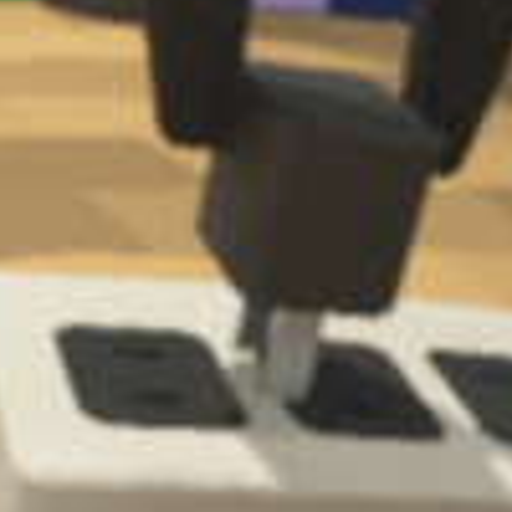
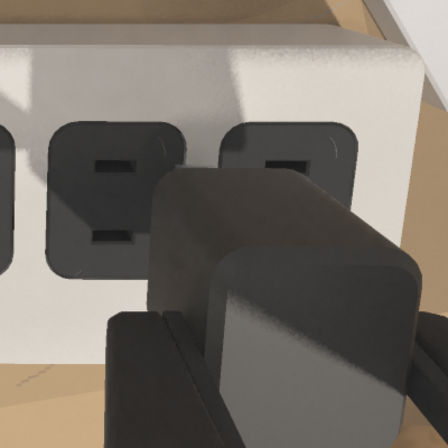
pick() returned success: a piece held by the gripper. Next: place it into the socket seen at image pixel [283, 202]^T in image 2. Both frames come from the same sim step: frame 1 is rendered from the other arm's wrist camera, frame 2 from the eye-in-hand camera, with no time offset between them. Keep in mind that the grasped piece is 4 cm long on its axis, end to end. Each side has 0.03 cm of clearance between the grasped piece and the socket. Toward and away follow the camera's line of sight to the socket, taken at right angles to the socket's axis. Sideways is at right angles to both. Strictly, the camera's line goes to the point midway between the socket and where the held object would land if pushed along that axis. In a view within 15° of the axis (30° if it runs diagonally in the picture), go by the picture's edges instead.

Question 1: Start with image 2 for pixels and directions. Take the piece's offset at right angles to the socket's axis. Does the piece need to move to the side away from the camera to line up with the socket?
Yes
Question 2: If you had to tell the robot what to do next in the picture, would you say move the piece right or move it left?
I'd say move it right.
